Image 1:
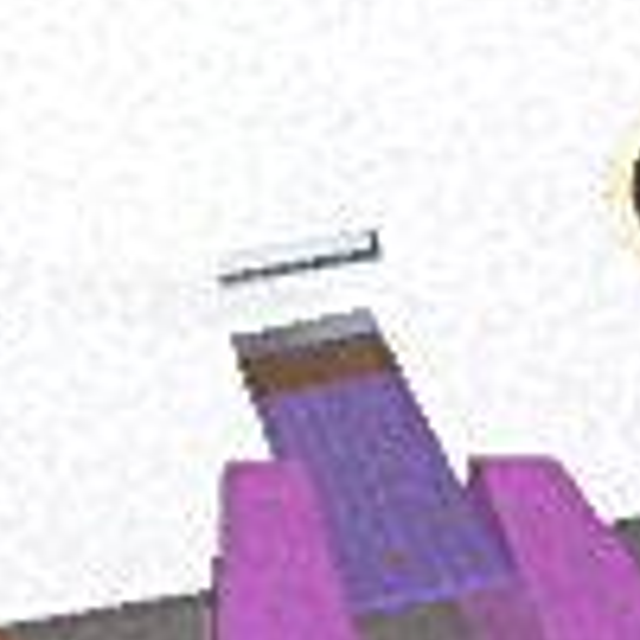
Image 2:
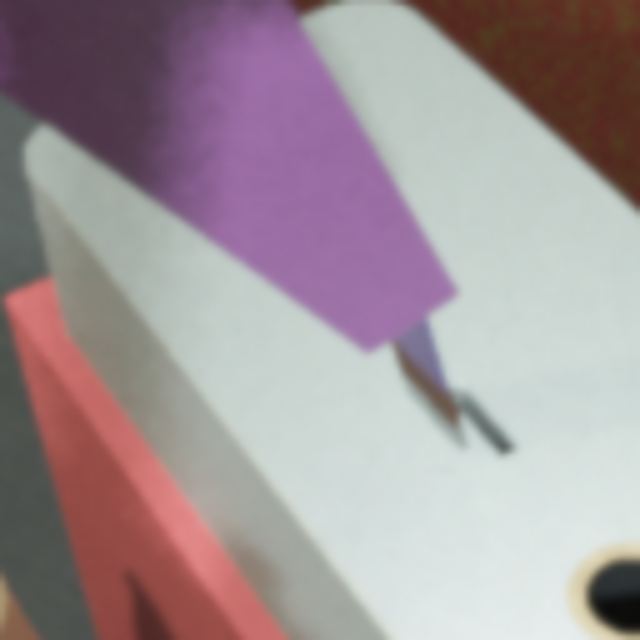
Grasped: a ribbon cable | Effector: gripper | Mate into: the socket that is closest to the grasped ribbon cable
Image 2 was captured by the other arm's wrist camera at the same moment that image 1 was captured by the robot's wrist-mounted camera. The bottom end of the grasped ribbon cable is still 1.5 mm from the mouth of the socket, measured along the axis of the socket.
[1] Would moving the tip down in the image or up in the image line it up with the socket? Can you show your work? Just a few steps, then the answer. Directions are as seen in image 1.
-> Tip at (299, 326), socket at (299, 258)
Gap along the axis ≈ 1.5 mm
Pushed straight in, it lands at (296, 321)
Its miss has a component of 63.7 px down in the image
Scale that way ≈ 13.97 px/mm
Offset = 63.7 / 13.97 = 4.6 mm
Answer: Up
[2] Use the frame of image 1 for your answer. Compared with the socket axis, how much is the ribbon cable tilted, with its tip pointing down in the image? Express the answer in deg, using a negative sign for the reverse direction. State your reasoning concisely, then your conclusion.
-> Tip at (299, 326)
30 mm back along its center line: (393, 539)
If it were straight, that would be at (370, 444)
The difference has a component of 97.4 px down in the image
At about 17.21 px/mm, that's 97.4 / 17.21 = 5.7 mm
Its rear end leans asin(5.7 / 30) = 11° that way, so its tip points up in the image
Answer: -11
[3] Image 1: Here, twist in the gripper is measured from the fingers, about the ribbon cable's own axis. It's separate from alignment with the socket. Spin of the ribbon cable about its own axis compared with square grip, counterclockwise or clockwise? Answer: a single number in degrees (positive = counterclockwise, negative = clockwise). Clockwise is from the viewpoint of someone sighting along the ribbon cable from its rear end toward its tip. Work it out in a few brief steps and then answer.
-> Across its tip, its midline runs from (228, 341) to (370, 311)
Square in the fingers, that would run from (227, 327) to (371, 325)
So it's rolled about 12° counterclockwise
Answer: 12
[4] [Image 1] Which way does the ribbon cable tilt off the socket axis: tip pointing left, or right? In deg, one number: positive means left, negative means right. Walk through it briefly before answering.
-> Tip at (299, 326)
30 mm back along its center line: (393, 539)
If it were straight, that would be at (370, 444)
The difference has a component of 26.9 px right
At about 17.77 px/mm, that's 26.9 / 17.77 = 1.5 mm
Its rear end leans asin(1.5 / 30) = 3° that way, so its tip points left
Answer: 3
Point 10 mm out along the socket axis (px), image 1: (319, 287)
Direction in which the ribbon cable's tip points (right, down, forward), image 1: [0.01, -0.26, 0.96]
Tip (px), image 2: (438, 420)
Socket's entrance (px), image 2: (479, 418)
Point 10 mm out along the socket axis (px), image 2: (478, 350)
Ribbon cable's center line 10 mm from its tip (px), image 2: (419, 361)
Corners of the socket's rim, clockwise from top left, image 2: (443, 390), (459, 383), (517, 447), (500, 455)
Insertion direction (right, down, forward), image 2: [0.05, 0.56, 0.82]
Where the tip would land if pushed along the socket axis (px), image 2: (438, 430)
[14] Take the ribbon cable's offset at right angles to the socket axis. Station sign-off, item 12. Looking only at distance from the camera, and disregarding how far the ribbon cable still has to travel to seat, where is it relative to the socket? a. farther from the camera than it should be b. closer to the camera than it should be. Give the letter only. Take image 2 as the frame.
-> b
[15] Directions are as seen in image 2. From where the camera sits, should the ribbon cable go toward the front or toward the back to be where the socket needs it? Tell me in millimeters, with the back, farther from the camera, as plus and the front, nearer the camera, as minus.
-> +1.4 mm
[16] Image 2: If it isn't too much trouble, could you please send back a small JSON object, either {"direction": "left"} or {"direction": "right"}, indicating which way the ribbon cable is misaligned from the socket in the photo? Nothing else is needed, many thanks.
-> {"direction": "left"}
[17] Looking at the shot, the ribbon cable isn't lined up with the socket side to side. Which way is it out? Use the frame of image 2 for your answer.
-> Left
